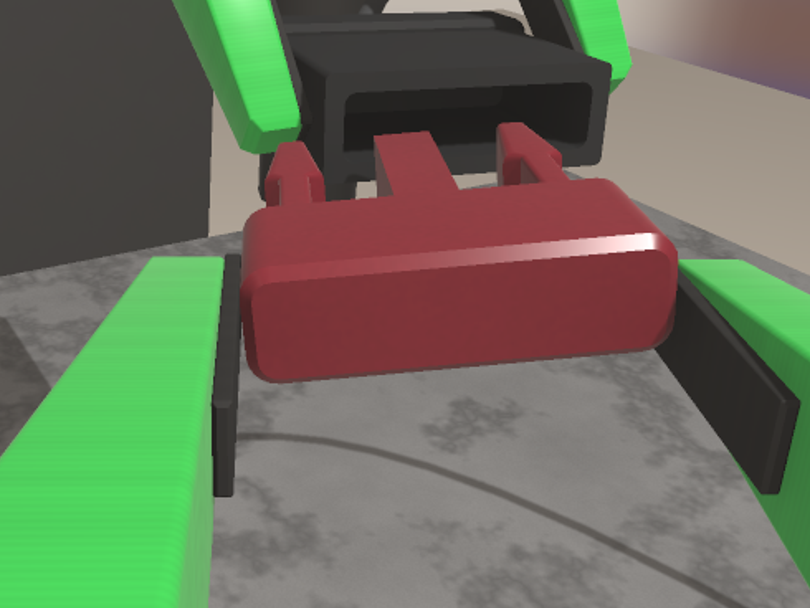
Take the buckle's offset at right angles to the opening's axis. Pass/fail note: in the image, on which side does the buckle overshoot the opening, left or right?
Left
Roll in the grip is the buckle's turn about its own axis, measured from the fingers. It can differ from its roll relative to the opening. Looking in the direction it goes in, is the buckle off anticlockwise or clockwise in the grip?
anticlockwise
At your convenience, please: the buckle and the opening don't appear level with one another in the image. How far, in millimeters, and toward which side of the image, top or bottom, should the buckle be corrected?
Toward the top, 3 mm
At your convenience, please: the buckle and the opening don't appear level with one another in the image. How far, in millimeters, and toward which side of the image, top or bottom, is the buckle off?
Toward the bottom, 3 mm
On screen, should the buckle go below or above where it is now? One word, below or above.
above
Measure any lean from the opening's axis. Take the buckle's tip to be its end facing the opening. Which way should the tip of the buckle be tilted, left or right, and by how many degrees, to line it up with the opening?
Left, 14.1 degrees
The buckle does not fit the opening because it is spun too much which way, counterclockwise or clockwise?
counterclockwise
